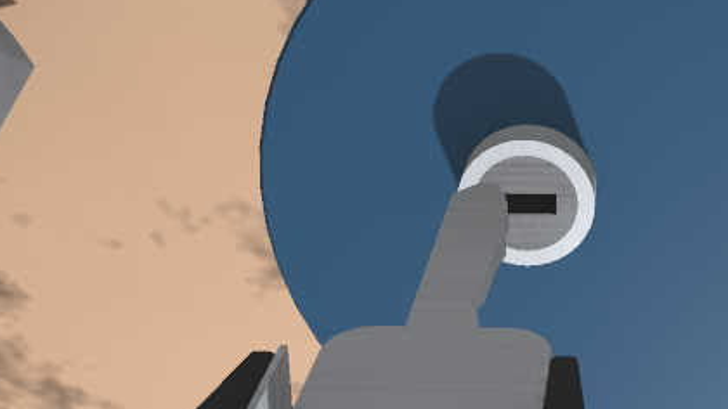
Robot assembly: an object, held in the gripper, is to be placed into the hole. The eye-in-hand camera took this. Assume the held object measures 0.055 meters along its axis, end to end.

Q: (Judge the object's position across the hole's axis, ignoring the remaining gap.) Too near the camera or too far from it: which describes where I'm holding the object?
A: Too near the camera.
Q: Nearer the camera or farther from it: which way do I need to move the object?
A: Farther from it.
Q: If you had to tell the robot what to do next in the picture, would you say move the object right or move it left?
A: I'd say move it right.
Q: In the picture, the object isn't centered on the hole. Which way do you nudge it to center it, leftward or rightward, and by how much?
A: Rightward, 5.1 mm
